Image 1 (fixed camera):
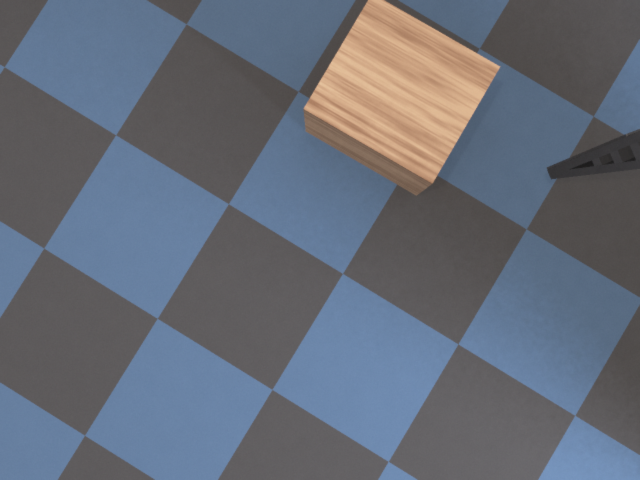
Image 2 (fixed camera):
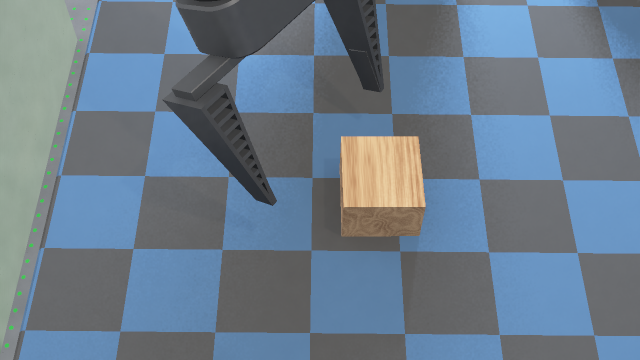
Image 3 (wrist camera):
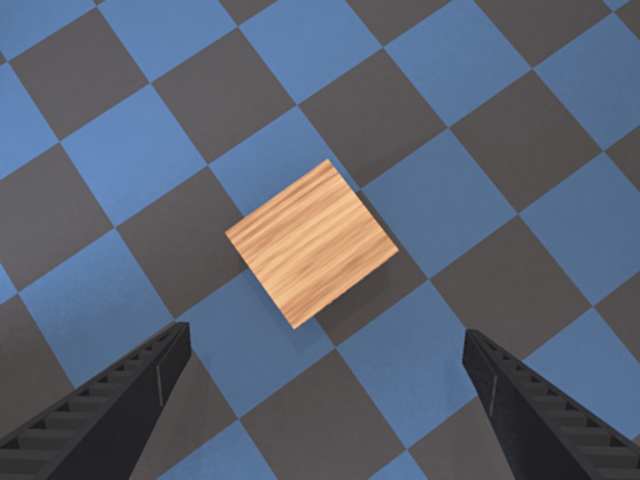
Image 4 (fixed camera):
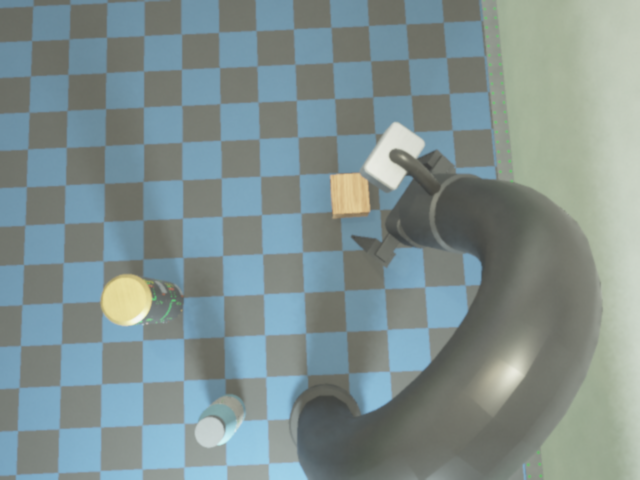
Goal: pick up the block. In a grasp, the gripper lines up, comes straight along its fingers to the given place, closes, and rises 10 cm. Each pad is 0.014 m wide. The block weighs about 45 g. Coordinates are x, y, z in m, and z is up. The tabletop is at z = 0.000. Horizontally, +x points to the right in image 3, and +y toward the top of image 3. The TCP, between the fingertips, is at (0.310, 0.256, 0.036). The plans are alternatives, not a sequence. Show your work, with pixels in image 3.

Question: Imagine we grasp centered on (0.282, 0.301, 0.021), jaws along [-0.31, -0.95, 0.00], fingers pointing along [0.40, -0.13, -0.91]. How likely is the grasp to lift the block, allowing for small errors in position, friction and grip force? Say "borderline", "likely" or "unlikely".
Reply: Open fingertips: (216, 347) and (297, 123)
Their height above the table: 0.021 m
Way in: clear.
The fingers overlap it by 0.014 m from their tips.
They meet a corner or a slope.
That's too steep for friction to hold.
Answer: unlikely

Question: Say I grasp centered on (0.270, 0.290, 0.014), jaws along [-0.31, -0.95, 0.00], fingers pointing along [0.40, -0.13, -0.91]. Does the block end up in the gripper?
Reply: Open fingertips: (192, 372) and (272, 152)
Their height above the table: 0.014 m
Way in: clear.
The fingers overlap it by 0.018 m from their tips.
They only catch its edge, so the first finger pushes it aside.
Answer: No

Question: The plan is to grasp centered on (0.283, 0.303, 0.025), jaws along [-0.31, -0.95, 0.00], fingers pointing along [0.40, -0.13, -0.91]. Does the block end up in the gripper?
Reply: Open fingertips: (218, 341) and (300, 112)
Their height above the table: 0.025 m
Way in: clear.
The fingers overlap it by 0.011 m from their tips.
They meet a corner or a slope.
That's too steep for friction to hold.
Answer: No

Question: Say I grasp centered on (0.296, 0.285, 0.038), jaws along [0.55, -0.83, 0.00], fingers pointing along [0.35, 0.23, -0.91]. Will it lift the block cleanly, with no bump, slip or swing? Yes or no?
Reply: Open fingertips: (218, 157) and (364, 379)
Their height above the table: 0.038 m
Way in: clear.
Between the pads: nothing. They close 0.003 m short of it.
Answer: No

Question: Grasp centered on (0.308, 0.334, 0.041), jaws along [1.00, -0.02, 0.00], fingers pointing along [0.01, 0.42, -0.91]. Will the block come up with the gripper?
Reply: Open fingertips: (192, 134) and (452, 139)
Their height above the table: 0.041 m
Way in: clear.
Between the pads: nothing. They close 0.014 m to the side of it.
Answer: No
